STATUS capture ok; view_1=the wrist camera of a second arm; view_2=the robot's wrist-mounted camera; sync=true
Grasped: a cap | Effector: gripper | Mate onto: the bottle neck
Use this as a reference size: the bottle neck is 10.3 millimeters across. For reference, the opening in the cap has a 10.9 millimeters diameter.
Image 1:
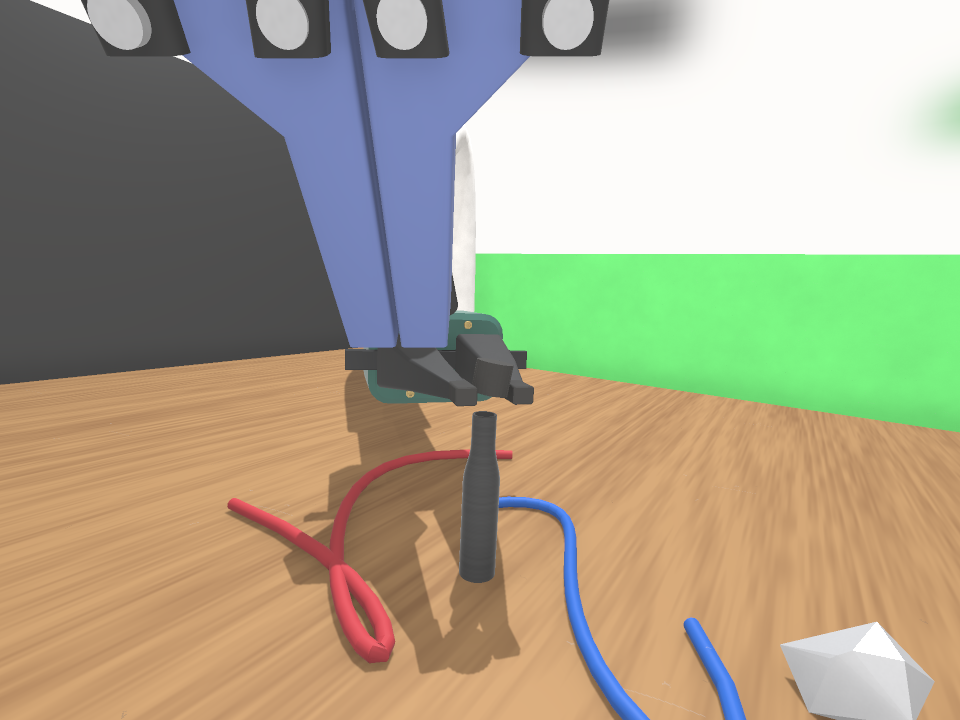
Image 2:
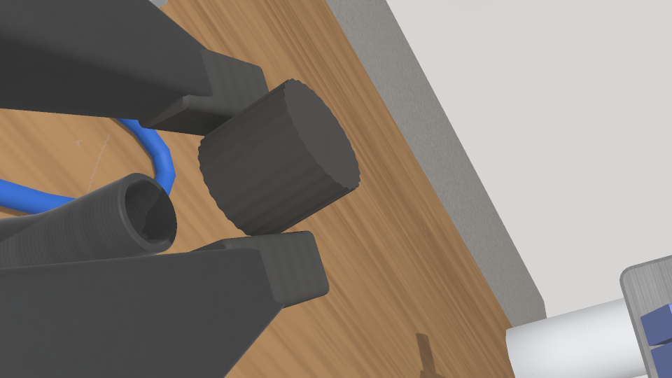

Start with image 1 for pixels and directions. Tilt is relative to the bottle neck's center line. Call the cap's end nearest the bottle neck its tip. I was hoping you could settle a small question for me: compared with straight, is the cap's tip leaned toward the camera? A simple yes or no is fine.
Yes
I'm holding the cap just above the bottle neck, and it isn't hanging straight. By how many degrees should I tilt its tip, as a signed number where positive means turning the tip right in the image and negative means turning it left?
8.7°
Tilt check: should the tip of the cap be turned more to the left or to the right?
right
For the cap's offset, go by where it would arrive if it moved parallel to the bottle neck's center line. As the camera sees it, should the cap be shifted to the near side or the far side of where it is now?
the far side
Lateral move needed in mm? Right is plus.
-1.3 mm
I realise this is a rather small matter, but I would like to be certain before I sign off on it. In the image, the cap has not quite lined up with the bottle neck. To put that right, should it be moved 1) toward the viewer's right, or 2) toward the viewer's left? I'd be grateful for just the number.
2
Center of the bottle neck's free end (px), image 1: [484, 414]
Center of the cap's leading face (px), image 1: [489, 392]
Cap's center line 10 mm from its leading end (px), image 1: [494, 368]
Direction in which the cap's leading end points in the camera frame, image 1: [-0.20, 0.97, 0.11]
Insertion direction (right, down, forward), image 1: [-0.05, 0.99, 0.15]
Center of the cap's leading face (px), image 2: [240, 186]
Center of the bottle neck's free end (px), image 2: [150, 211]
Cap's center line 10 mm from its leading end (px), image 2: [304, 145]
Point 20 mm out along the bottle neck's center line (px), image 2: [287, 153]
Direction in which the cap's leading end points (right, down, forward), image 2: [-0.81, 0.48, 0.34]
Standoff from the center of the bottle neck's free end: 10.2 mm
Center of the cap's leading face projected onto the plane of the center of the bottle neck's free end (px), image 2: [176, 213]
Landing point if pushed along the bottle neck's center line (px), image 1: [487, 417]
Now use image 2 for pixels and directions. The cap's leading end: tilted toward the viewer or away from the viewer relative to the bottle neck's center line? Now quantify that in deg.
2.2 degrees toward
